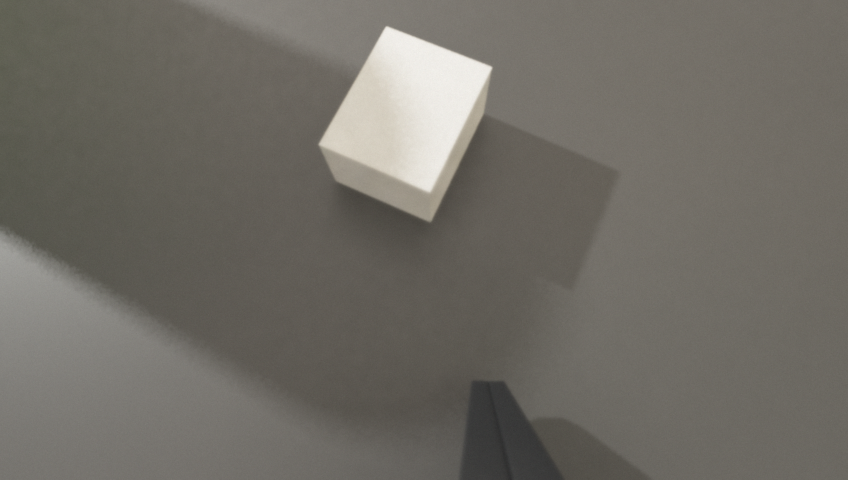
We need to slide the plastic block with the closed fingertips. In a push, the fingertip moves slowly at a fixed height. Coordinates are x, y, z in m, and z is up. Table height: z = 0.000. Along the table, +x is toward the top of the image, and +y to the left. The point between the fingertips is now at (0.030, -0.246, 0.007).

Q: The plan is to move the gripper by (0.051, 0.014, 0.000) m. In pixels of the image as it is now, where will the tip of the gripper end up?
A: (413, 144)

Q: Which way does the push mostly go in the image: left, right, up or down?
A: up

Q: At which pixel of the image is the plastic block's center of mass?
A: (409, 127)

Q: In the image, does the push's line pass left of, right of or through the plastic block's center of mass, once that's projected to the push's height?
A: Through it

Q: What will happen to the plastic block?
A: It slides along with almost no turn.
